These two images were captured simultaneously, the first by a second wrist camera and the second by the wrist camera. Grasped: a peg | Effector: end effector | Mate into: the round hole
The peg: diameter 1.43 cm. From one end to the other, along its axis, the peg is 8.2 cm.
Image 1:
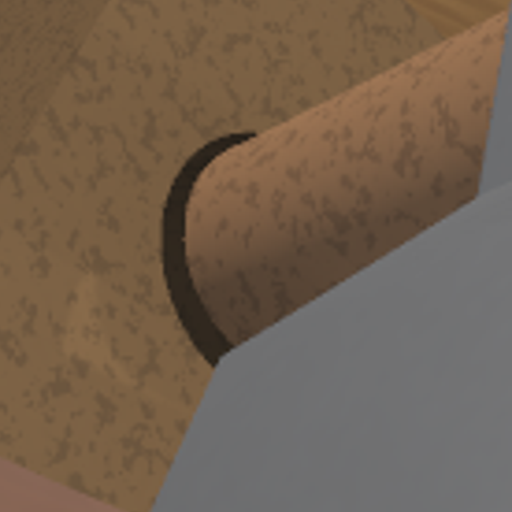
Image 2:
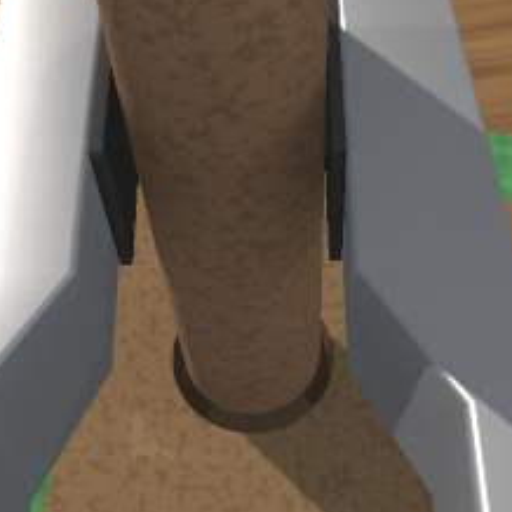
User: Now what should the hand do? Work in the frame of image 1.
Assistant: It's lined up and straight, so push it straight in.
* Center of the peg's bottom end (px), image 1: [283, 257]
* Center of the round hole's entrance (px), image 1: [280, 269]
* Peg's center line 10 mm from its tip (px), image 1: [394, 211]
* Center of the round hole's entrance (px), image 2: [252, 357]
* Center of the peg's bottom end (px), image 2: [252, 350]
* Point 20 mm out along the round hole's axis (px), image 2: [242, 273]
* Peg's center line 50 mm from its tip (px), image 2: [220, 59]
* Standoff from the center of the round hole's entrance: 0.2 mm
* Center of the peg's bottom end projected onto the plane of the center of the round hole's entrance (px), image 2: [252, 351]
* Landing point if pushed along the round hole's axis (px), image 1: [281, 258]
